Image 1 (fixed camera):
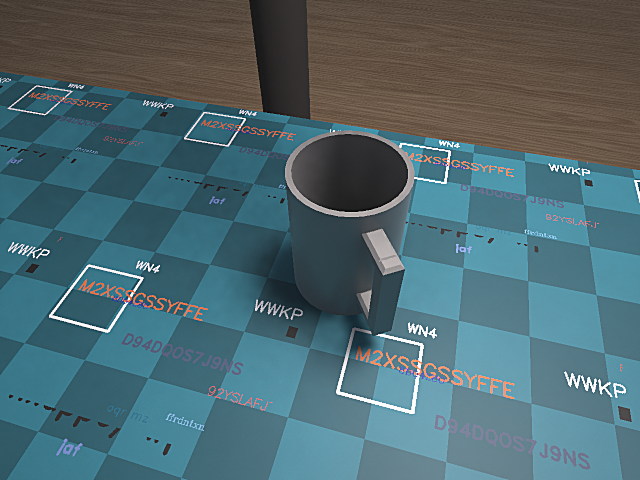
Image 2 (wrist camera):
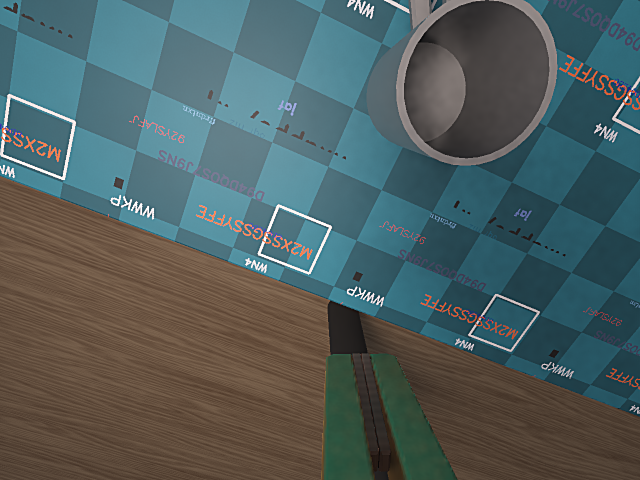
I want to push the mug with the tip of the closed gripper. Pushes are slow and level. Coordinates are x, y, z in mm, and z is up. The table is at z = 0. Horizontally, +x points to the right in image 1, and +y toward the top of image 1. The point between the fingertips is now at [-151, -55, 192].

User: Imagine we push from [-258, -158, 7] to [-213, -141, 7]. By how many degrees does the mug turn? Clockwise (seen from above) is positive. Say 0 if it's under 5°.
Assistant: 18

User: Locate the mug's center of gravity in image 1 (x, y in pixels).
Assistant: [349, 240]
